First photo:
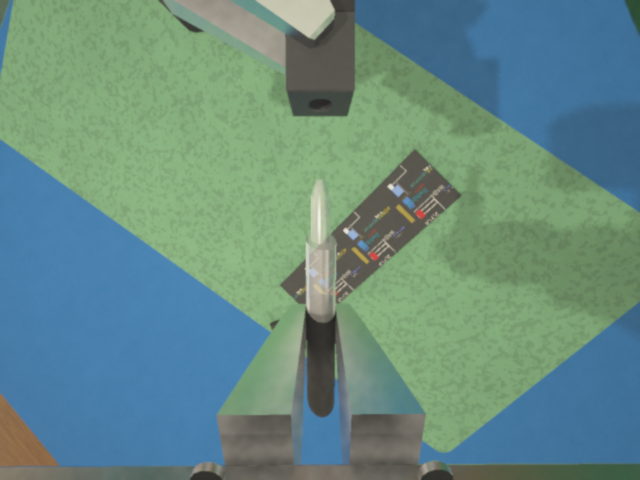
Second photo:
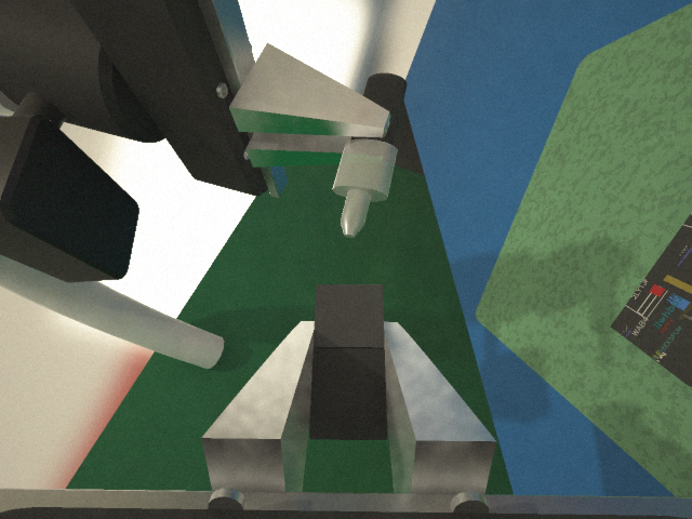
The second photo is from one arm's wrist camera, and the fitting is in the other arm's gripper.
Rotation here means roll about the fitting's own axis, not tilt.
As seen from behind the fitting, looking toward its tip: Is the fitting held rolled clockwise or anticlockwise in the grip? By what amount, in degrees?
4.8° clockwise

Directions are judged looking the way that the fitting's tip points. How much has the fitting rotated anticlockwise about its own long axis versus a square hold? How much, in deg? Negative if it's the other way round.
-4.8

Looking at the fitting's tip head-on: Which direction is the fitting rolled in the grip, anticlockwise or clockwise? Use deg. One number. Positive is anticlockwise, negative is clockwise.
4.8
